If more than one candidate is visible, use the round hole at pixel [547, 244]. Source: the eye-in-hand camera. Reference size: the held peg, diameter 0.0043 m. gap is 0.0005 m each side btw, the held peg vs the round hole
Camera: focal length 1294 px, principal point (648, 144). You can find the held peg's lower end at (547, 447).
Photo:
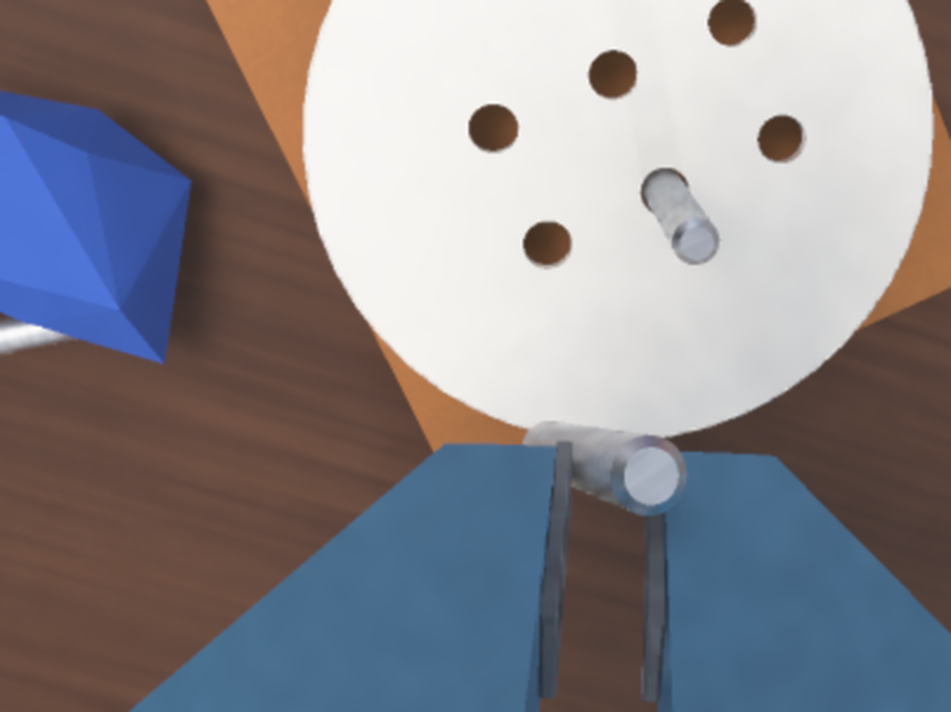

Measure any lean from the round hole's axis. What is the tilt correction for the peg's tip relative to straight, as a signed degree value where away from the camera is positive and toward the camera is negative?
-19°

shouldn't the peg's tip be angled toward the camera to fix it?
yes

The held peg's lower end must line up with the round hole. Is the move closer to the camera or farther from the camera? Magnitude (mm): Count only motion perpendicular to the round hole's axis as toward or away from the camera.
9 mm closer

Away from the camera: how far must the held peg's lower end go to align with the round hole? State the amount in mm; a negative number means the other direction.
-9

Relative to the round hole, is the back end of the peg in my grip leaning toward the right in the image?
Yes

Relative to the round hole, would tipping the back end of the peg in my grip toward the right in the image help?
No

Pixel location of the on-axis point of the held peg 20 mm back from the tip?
(591, 459)

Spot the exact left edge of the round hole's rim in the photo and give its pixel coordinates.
(522, 247)

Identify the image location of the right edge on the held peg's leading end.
(565, 444)

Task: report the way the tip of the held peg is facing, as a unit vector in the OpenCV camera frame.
[-0.22, 0.18, 0.96]

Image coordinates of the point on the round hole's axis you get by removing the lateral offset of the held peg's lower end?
(560, 337)

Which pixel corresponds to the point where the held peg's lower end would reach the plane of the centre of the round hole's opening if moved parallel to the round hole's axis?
(537, 330)
